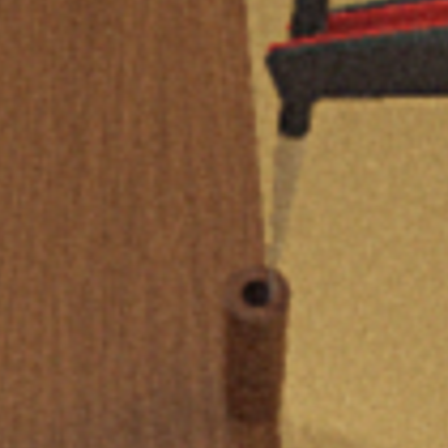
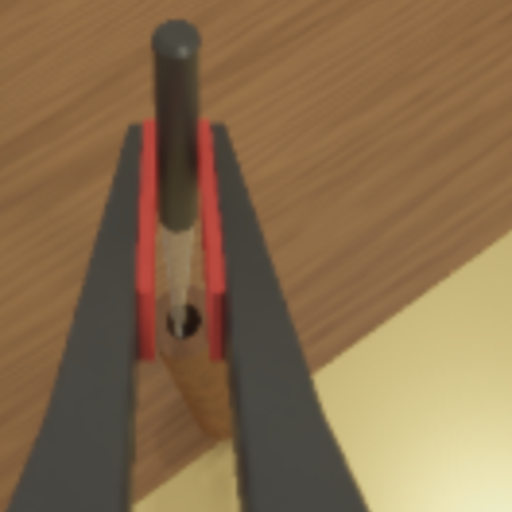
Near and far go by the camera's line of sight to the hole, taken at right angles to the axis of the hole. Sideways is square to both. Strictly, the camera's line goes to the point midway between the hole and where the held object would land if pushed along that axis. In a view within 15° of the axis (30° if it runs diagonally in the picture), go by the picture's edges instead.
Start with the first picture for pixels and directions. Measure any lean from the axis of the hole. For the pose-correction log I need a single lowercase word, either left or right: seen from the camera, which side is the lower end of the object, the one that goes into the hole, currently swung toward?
left
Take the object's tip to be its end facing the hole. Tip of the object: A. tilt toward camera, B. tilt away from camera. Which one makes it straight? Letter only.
B
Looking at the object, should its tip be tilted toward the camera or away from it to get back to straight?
away
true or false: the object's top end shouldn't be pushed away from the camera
true
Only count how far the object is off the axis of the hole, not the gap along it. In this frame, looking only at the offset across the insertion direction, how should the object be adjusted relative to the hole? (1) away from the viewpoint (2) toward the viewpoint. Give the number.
1
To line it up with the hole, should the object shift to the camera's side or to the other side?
the other side
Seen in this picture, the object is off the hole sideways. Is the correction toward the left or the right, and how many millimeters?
Toward the left, 2.6 mm
